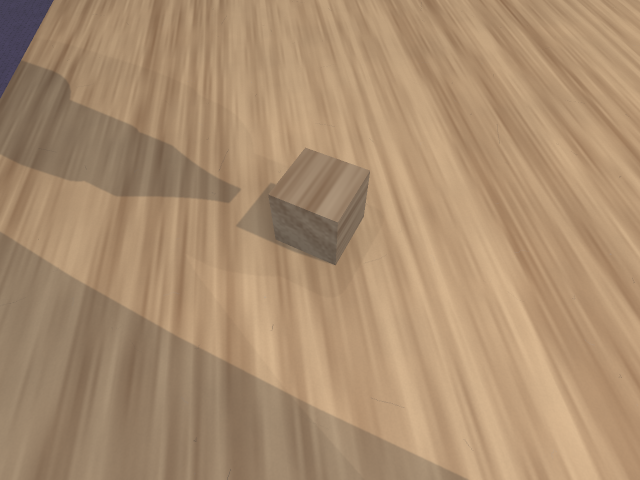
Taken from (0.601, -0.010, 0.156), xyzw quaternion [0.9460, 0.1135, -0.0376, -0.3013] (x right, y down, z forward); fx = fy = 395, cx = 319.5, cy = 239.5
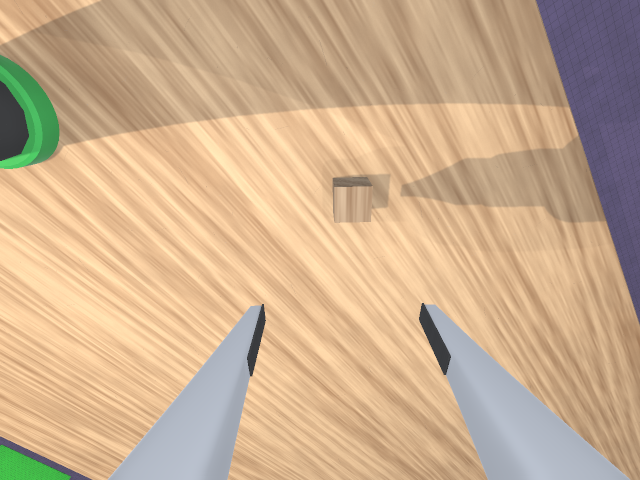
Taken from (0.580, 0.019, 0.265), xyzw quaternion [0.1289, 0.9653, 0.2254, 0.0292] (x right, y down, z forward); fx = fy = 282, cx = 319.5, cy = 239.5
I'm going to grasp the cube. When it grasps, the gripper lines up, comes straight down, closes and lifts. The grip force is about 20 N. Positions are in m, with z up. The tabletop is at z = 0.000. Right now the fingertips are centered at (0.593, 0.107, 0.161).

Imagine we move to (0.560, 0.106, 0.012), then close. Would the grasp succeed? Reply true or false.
true

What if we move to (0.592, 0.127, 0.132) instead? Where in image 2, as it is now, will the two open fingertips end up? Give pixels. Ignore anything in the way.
(285, 303) and (409, 302)

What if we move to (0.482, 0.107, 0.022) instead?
(413, 177) and (498, 176)
